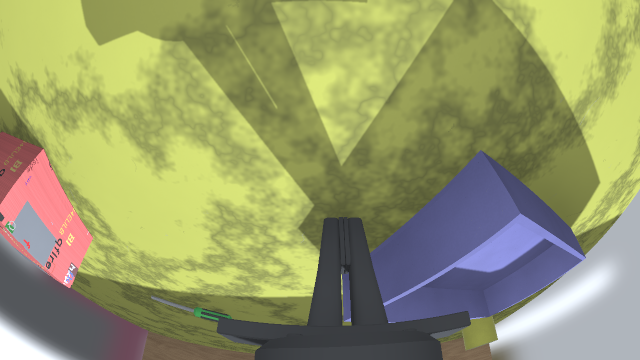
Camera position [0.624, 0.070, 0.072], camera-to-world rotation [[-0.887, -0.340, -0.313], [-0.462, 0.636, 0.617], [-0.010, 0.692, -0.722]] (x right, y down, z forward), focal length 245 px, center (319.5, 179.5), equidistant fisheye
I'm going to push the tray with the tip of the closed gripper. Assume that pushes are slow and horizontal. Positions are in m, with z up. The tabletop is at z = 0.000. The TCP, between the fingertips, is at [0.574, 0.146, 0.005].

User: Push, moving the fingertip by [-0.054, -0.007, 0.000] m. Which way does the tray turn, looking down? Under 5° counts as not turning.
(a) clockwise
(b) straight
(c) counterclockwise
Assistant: b

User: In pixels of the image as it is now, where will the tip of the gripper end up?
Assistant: [431, 240]
